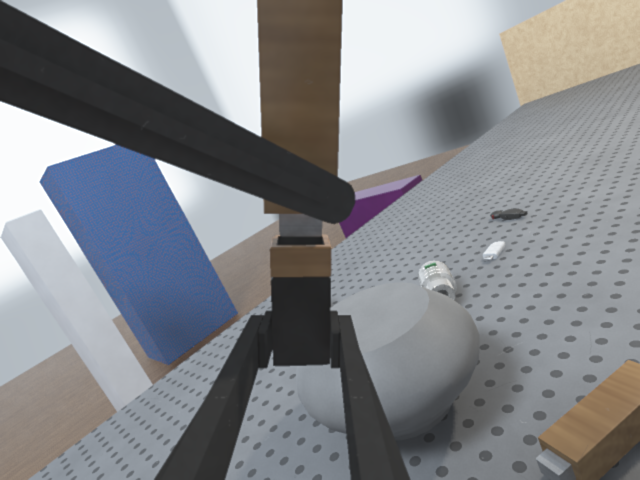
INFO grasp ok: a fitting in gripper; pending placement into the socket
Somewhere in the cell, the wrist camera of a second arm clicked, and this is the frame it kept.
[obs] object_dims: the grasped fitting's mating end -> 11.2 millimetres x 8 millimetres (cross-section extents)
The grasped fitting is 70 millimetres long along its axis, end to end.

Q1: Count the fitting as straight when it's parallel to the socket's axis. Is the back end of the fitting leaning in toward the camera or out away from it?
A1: toward
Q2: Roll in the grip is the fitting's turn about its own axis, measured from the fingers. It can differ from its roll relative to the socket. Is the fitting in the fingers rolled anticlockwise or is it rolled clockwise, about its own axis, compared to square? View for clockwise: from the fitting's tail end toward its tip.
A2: clockwise
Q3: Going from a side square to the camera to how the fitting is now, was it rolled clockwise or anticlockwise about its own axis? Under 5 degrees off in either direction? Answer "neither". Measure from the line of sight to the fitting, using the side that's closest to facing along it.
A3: neither
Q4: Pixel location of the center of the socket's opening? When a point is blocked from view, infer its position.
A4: [300, 240]
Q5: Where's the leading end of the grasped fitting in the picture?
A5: [301, 231]
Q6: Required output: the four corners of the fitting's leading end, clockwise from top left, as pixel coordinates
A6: [282, 227], [320, 227], [321, 236], [280, 236]
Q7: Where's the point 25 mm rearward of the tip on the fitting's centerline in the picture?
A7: [300, 136]
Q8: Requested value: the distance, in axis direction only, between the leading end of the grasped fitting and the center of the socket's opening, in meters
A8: 0.0024
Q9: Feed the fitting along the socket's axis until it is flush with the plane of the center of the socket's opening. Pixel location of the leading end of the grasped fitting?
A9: [301, 240]
